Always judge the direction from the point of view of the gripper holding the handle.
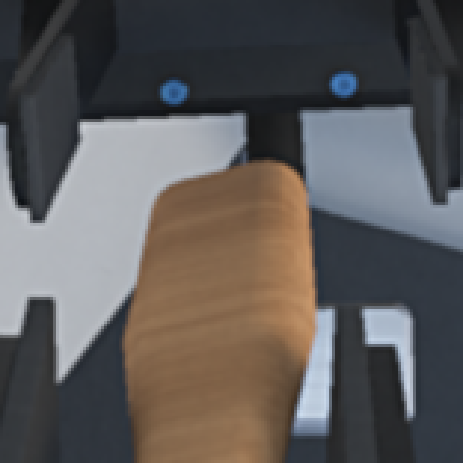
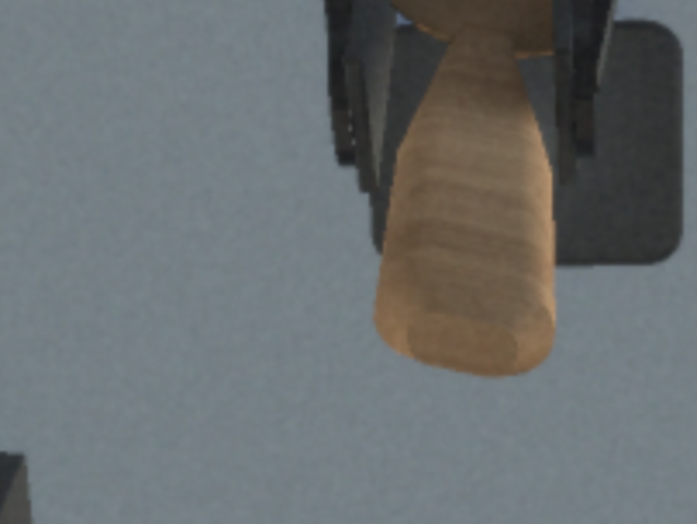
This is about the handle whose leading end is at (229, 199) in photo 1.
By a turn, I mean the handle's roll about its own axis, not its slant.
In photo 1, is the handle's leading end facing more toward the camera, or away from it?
away
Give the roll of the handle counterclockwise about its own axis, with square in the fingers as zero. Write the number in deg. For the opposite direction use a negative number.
16
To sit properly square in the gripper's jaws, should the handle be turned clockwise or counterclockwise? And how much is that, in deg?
16° clockwise
